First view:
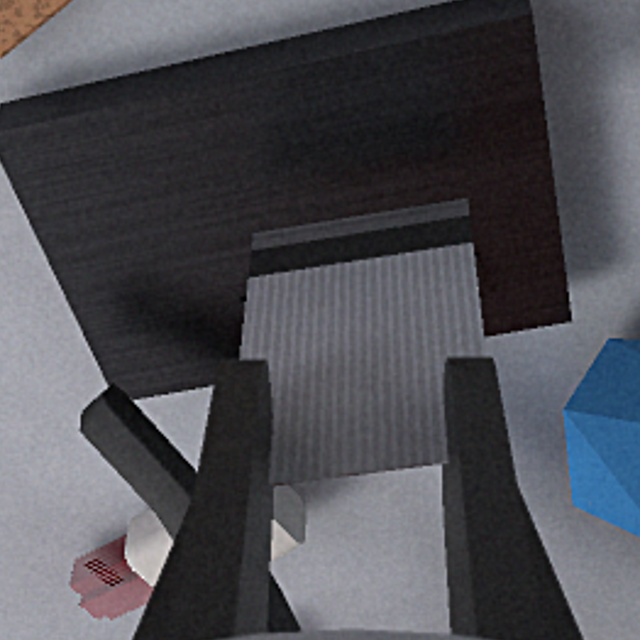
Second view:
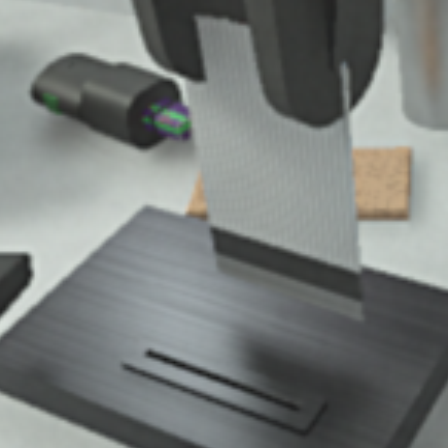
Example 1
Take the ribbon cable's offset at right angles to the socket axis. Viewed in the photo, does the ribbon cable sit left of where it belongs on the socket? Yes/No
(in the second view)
No

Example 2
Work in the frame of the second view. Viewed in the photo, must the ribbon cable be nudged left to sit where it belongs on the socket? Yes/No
Yes

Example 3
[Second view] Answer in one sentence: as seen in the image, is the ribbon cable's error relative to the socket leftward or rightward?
Its error is rightward.

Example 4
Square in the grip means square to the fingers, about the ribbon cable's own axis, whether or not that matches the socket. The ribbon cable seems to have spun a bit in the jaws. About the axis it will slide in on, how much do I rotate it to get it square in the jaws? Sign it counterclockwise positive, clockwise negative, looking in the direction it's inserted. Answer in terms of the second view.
-10°

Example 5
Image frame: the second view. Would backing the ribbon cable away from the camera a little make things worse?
Yes

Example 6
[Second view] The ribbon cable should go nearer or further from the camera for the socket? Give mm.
Nearer, 11 mm.

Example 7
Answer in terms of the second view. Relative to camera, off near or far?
Far

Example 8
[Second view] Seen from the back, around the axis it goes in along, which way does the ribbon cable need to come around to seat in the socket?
Counterclockwise
